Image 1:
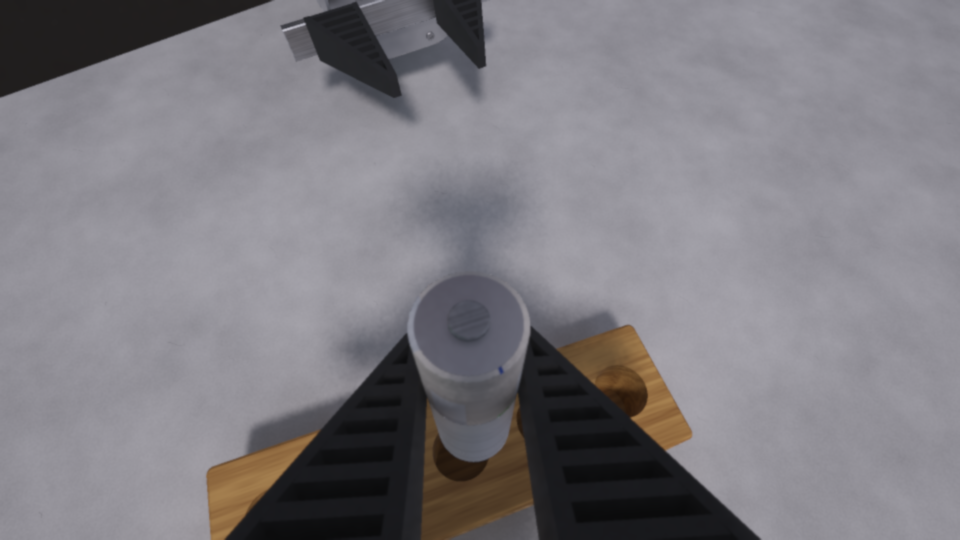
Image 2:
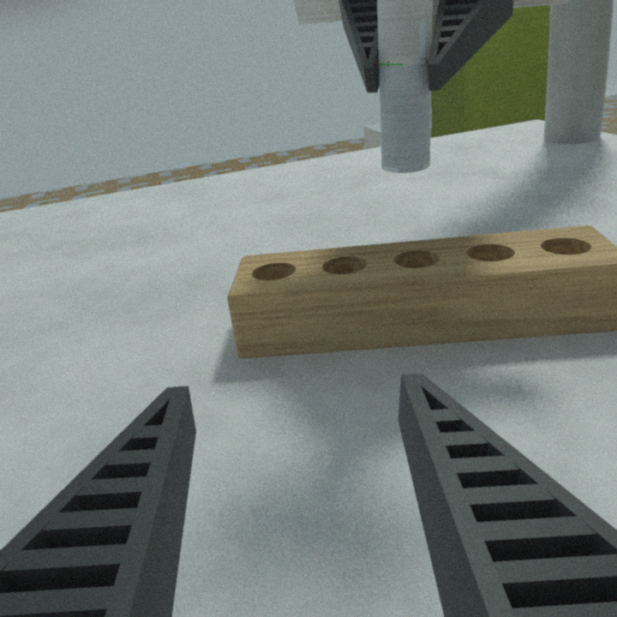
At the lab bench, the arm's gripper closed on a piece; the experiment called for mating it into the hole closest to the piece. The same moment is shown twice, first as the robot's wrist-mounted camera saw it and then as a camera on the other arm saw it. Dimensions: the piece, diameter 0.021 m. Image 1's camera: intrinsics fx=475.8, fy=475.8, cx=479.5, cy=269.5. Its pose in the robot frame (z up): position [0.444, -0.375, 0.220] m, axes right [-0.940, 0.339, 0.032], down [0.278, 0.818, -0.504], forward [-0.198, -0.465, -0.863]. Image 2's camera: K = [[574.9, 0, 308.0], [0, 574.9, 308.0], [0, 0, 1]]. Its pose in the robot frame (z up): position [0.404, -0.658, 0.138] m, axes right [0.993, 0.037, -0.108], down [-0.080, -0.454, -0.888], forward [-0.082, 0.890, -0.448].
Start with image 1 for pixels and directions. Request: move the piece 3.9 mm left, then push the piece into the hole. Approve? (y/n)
Yes. It's already straight, so go ahead.
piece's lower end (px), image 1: (473, 424)
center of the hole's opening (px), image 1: (461, 450)
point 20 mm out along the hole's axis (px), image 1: (461, 440)
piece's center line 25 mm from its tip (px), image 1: (472, 399)
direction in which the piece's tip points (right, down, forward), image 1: [0.00, 0.52, 0.85]
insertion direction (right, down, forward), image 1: [-0.03, 0.50, 0.86]
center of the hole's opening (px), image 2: (416, 258)
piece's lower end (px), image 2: (405, 166)
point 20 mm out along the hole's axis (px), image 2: (415, 218)
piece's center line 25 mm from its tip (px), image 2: (405, 107)
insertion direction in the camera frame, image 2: [0.11, 0.89, 0.45]
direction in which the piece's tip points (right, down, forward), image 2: [0.09, 0.87, 0.48]
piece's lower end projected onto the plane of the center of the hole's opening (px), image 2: (408, 258)
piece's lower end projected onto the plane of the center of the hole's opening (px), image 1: (471, 450)
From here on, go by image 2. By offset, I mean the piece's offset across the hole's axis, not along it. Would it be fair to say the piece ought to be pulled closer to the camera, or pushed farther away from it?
pulled
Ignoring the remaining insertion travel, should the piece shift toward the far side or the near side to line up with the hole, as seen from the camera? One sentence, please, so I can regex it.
It should shift toward the near side.
